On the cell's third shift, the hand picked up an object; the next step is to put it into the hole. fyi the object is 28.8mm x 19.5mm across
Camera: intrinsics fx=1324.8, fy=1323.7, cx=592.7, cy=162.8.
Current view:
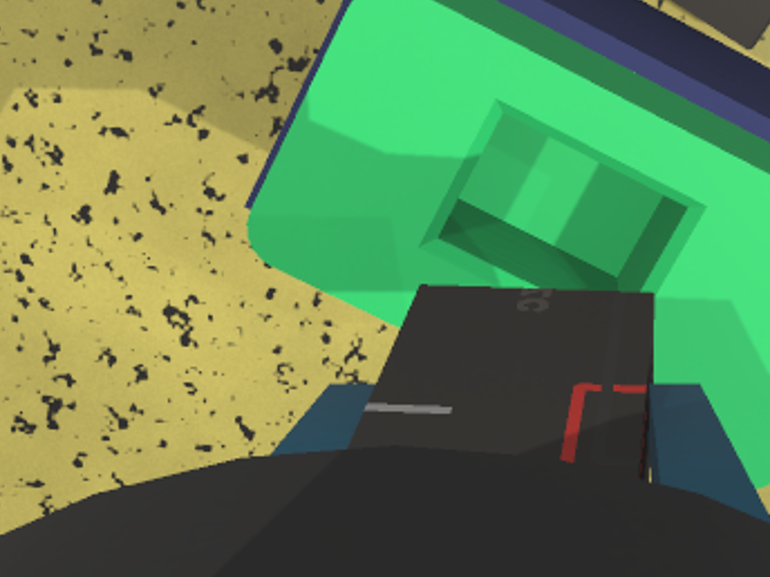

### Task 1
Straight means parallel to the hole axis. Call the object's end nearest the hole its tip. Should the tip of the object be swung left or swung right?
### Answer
It should be swung left.

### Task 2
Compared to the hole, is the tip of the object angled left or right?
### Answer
Right.

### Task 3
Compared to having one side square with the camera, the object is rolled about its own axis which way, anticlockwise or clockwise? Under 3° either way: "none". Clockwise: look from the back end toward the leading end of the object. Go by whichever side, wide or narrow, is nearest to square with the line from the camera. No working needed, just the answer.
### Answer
anticlockwise

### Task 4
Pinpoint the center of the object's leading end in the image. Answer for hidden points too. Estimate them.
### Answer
(539, 353)

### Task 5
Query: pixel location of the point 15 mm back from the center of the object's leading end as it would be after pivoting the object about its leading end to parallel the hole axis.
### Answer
(533, 406)

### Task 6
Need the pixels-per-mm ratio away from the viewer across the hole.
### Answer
6.3

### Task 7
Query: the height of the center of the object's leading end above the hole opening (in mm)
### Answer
35

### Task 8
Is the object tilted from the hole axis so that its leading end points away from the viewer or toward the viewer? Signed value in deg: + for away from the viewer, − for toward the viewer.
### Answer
-7

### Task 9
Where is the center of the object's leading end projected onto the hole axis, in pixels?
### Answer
(555, 316)

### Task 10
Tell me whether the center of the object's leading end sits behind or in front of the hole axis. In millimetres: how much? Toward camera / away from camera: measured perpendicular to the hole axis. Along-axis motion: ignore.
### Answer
5 mm behind

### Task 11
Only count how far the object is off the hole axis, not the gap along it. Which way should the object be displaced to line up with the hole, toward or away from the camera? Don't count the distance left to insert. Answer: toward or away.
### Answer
toward

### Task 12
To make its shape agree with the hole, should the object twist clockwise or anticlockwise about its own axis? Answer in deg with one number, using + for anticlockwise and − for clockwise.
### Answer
-28

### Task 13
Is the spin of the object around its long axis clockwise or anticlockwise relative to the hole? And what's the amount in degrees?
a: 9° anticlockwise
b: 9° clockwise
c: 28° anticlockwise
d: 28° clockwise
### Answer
c

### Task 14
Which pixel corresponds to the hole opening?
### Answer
(562, 226)

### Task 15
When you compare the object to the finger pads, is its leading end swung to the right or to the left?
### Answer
right

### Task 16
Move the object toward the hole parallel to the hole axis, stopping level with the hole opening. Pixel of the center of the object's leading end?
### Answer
(548, 258)

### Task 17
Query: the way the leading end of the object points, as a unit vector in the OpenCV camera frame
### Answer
[0.08, -0.38, 0.92]
